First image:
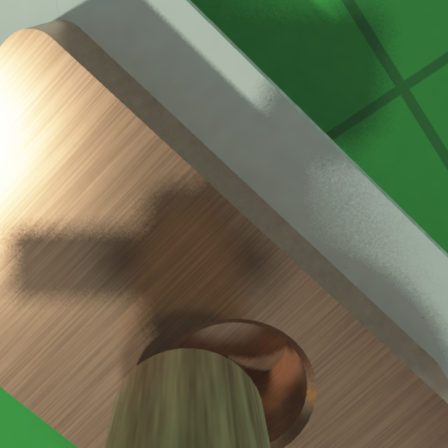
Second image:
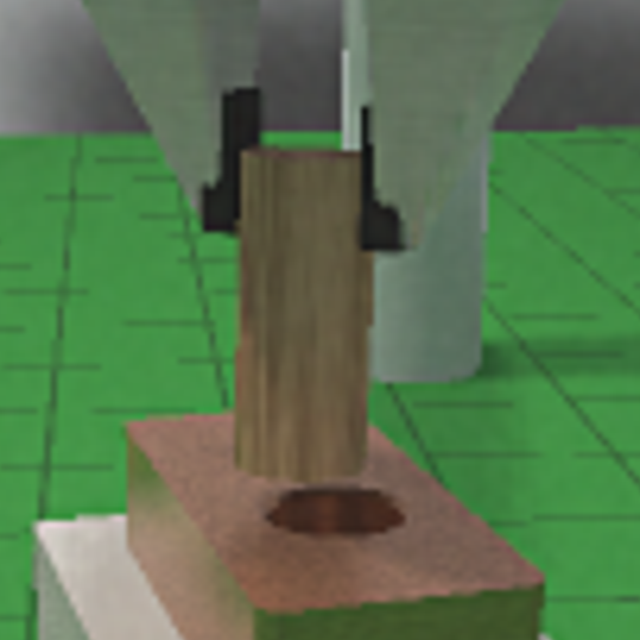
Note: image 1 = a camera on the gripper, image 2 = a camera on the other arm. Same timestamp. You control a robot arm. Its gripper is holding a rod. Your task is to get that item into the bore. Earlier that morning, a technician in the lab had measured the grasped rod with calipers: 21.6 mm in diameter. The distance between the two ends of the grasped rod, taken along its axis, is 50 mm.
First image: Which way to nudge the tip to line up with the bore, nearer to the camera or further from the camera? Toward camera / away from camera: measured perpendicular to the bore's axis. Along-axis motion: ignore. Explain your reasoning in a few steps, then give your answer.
The first image: tip at (187, 418), bore at (234, 393)
The second image: tip at (299, 464), bore at (335, 510)
Let g be the gap along the axis, d the offset away from the first image's camera, and s the offset to the right in the first image
s ≈ -7.0 mm
In the first image it looks 2.7 mm out along the axis: 0.53 g + 0.84 d + 0.05 s = 2.7
In the second image it looks 7.5 mm out along the axis: 0.94 g - 0.31 d - 0.14 s = 7.5
Solving: g = 6.7 mm, d = -0.6 mm
=> Further

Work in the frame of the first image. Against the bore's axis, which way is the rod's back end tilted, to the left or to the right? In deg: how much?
0°

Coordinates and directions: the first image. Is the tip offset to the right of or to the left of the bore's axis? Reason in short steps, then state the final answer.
Tip at (187, 418), bore at (234, 393)
Gap along the axis ≈ 6.7 mm
Pushed straight in, it lands at (187, 392)
Its miss has a component of 46.2 px to the left
Scale that way ≈ 6.62 px/mm
Offset = 46.2 / 6.62 = 7.0 mm
=> Left

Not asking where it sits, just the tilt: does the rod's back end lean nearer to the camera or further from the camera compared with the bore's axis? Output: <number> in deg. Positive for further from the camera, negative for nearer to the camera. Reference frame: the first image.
-3

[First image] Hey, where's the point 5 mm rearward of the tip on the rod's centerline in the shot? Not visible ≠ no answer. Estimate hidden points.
(187, 438)

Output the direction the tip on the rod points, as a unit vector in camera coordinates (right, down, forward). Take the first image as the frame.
[0.01, -0.22, 0.98]

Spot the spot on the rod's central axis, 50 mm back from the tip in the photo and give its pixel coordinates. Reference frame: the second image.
(310, 154)

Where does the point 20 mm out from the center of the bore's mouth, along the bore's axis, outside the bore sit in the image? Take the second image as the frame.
(337, 392)

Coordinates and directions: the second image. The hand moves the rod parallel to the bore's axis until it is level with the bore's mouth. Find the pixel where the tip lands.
(298, 502)
